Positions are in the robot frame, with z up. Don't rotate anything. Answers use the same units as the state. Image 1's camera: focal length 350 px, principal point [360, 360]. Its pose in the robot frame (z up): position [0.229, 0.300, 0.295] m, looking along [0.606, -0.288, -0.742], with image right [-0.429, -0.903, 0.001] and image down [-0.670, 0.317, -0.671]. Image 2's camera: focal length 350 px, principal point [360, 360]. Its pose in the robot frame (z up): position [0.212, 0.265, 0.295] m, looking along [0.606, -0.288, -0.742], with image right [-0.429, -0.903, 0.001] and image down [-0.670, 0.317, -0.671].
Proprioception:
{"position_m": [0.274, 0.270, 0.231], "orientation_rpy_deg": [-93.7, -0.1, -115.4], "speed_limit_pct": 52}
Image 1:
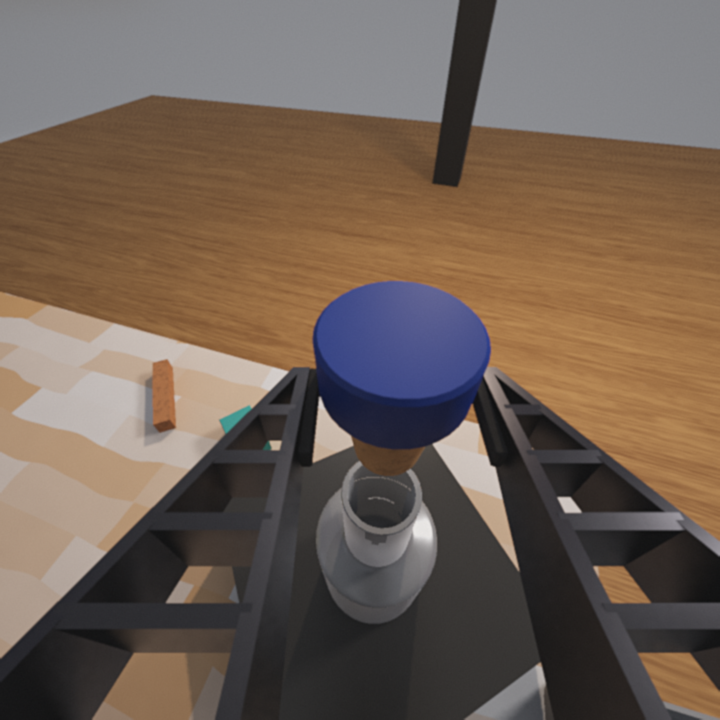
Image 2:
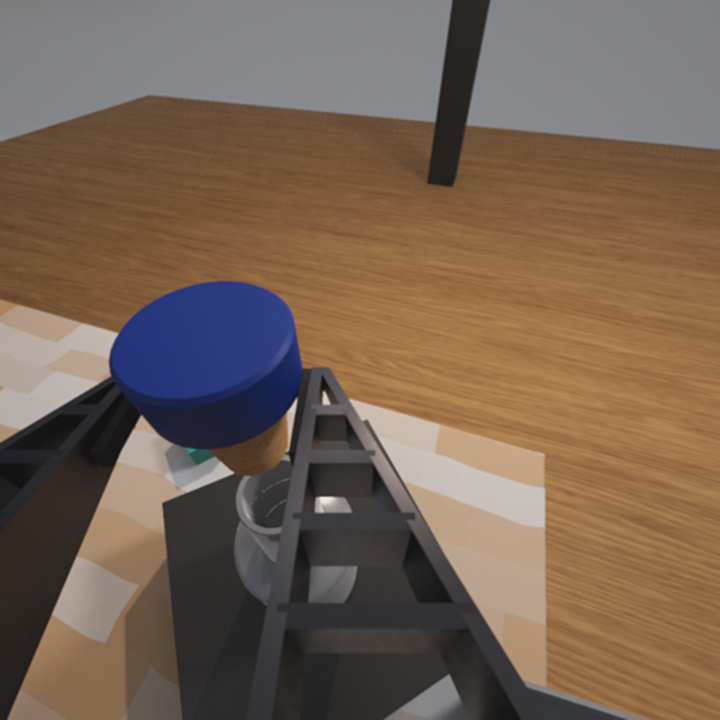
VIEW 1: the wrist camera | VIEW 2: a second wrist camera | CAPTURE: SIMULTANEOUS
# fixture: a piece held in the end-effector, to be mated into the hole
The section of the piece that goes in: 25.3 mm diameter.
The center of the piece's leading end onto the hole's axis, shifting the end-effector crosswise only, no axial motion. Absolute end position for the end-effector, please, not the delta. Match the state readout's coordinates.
[0.274, 0.270, 0.231]
